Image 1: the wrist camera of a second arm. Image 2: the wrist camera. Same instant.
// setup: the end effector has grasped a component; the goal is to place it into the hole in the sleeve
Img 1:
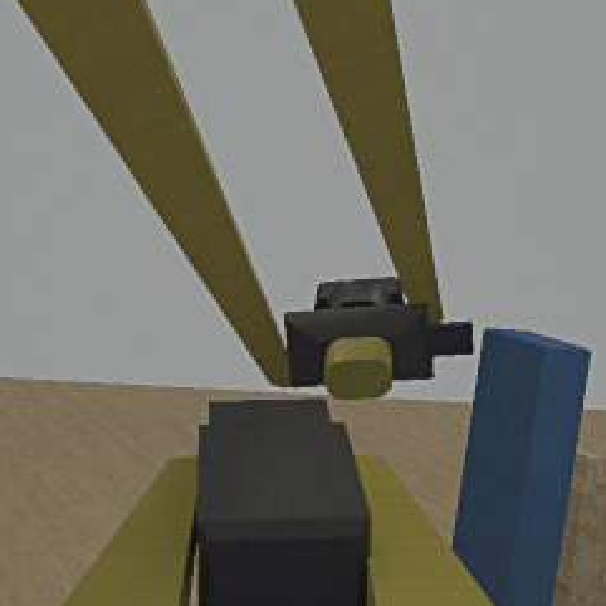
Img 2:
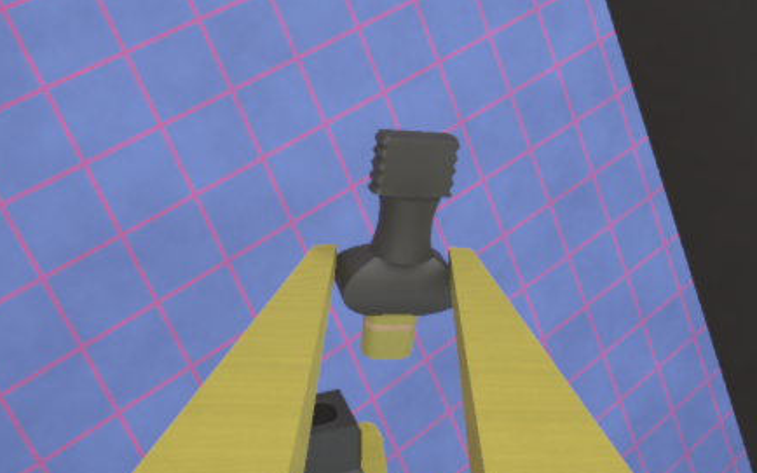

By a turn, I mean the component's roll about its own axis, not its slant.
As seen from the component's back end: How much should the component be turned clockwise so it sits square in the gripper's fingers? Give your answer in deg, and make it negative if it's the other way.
16
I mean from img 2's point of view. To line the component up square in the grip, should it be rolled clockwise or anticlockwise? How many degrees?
clockwise, 16°
